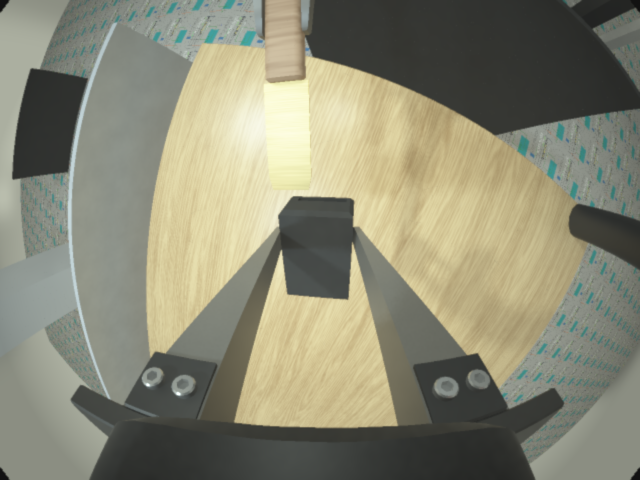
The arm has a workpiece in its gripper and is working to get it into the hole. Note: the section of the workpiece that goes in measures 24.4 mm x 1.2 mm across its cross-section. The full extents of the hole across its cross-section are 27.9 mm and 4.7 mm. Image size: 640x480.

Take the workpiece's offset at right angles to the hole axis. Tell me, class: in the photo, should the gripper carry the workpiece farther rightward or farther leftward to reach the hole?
It should carry it farther rightward.
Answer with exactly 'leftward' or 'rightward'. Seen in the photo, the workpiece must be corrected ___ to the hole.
rightward
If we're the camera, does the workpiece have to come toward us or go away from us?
toward us
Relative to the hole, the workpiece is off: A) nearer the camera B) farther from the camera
B
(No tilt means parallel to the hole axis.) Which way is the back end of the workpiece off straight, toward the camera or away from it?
Away from the camera, by 2.2°.
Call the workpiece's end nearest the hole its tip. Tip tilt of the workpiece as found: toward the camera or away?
As found, the tip is tilted 2.2° toward the camera.
